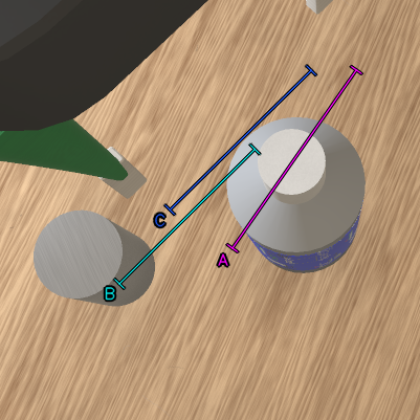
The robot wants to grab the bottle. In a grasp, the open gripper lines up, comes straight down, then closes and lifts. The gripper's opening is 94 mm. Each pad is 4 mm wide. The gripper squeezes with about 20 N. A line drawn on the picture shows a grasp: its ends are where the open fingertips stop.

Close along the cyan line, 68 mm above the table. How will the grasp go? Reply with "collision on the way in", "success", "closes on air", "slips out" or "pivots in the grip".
collision on the way in
